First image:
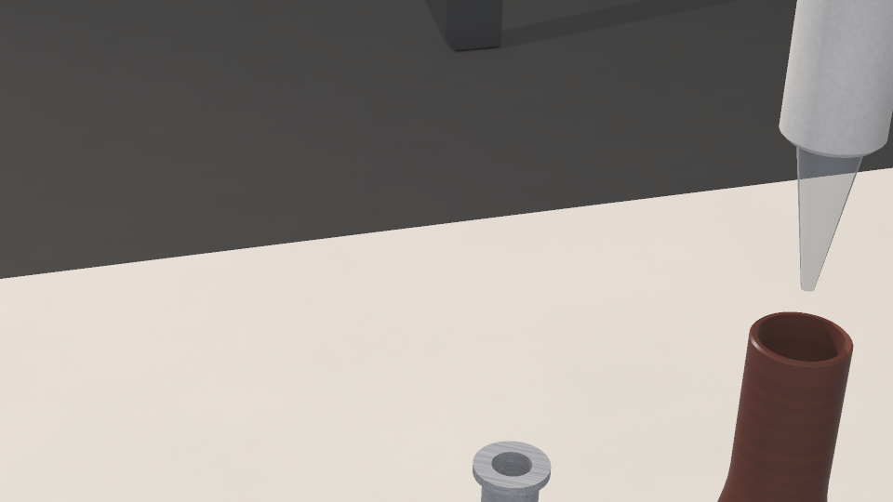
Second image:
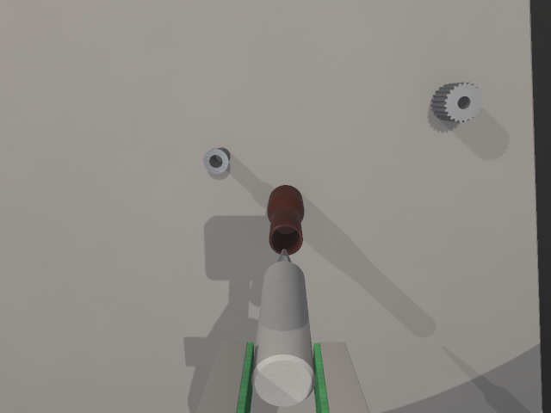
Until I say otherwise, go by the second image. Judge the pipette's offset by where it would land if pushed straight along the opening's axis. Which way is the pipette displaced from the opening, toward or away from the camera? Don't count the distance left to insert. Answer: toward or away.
away

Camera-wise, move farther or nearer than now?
Nearer

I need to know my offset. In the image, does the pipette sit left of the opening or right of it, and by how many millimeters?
Left of it, 1 mm
